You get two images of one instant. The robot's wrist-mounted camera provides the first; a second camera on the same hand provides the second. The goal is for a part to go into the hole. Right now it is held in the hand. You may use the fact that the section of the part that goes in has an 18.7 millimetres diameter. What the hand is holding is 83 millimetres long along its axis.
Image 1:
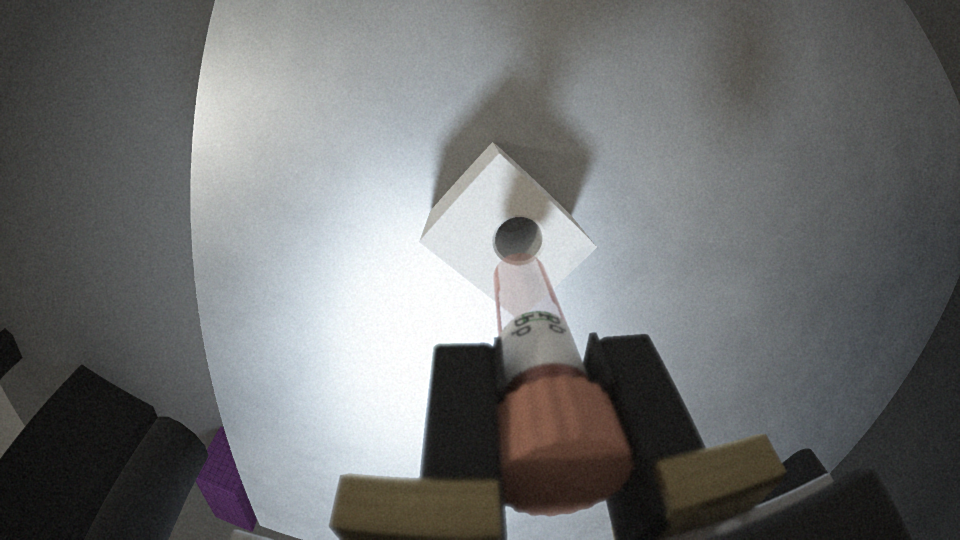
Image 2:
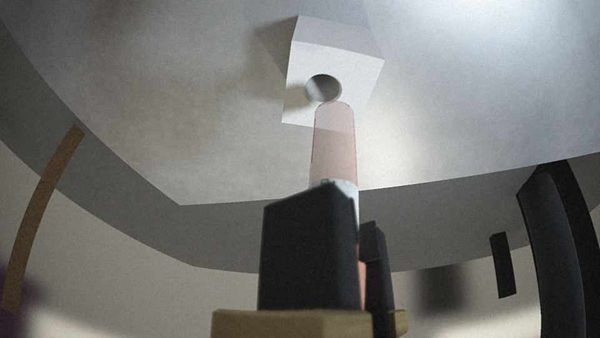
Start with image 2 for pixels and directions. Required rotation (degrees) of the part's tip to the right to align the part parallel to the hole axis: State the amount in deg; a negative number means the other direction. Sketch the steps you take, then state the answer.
Tip at (334, 114)
30 mm back along its center line: (333, 166)
If it were straight, that would be at (335, 165)
The difference has a component of 2.1 px to the left
At about 2.53 px/mm, that's 2.1 / 2.53 = 0.8 mm
Its back end leans asin(0.8 / 30) = 2° that way, so its tip points to the right
So: -2
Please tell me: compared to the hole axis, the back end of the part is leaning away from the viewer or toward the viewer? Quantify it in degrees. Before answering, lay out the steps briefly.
Tip at (334, 114)
30 mm back along its center line: (333, 166)
If it were straight, that would be at (335, 165)
The difference has a component of 1.7 px away from the viewer
At about 1.5 px/mm, that's 1.7 / 1.5 = 1.1 mm
Its back end leans asin(1.1 / 30) = 2° that way, so its tip points toward the viewer
So: away, 2°
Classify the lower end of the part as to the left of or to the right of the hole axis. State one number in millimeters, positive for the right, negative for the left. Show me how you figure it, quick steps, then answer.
Tip at (334, 114), hole at (322, 89)
Gap along the axis ≈ 21.2 mm
Pushed straight in, it lands at (333, 88)
Its miss has a component of 10.6 px to the right
Scale that way ≈ 1.84 px/mm
Offset = 10.6 / 1.84 = 5.8 mm
So: +5.8
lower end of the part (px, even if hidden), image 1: (519, 276)
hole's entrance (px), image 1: (519, 240)
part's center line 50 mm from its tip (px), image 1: (540, 365)
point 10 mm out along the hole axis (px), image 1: (522, 250)
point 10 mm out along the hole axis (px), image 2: (322, 101)
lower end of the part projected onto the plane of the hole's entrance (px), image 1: (513, 253)
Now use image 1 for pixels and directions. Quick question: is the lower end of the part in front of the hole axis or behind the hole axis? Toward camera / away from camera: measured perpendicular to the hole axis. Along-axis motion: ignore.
behind
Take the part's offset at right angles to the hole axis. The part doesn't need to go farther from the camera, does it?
No, it doesn't.
